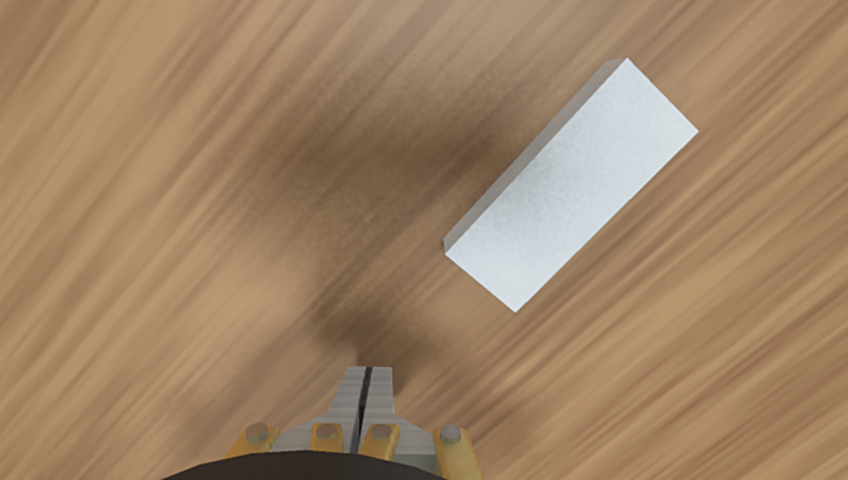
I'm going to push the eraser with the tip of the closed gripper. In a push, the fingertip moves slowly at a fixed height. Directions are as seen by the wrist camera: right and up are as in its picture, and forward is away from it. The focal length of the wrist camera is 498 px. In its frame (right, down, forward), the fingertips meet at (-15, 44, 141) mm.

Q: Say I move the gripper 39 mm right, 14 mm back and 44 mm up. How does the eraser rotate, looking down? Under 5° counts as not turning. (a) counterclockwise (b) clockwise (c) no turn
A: c
